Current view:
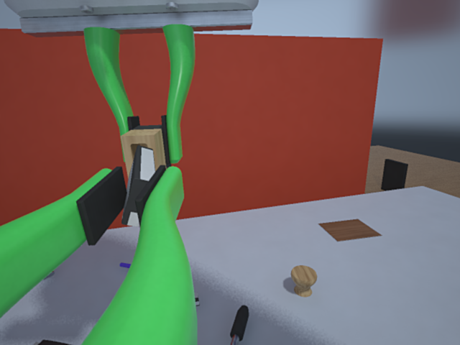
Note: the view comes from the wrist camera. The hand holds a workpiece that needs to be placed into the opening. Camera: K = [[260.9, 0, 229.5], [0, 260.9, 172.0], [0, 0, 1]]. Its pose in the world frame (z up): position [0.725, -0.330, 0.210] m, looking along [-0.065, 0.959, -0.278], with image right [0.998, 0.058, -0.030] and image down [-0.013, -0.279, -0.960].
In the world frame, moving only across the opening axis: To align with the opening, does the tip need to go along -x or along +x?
-x

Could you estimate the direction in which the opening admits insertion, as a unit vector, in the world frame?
[-0.07, 0.99, 0.08]

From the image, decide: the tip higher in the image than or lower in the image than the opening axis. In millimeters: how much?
Higher, 1.0 mm

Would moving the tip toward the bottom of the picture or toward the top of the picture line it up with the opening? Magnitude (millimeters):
Down, 1.0 mm

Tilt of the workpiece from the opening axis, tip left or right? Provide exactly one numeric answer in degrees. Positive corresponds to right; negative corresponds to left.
-16

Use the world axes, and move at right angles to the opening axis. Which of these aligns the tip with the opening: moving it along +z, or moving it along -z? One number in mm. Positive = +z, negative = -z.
-1.0

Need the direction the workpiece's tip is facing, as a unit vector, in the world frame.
[-0.35, 0.94, 0.07]

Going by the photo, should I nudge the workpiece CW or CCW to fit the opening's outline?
Nudge it 23° CCW.

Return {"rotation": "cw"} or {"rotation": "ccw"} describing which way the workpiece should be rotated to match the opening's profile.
{"rotation": "ccw"}

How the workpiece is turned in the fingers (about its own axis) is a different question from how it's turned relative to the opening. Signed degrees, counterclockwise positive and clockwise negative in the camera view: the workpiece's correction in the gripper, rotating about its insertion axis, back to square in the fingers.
23°

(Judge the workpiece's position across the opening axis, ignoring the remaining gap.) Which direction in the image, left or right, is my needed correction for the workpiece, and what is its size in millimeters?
Left, 2.0 mm

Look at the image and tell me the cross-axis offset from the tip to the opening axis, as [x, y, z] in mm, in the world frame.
[-2.0, -0.1, -1.0]
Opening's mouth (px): (141, 160)
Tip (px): (140, 163)
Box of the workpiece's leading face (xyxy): [128, 144, 153, 180]
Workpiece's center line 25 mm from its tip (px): (139, 186)
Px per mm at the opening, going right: 2.4
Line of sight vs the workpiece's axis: 17 degrees
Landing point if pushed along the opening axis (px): (145, 158)
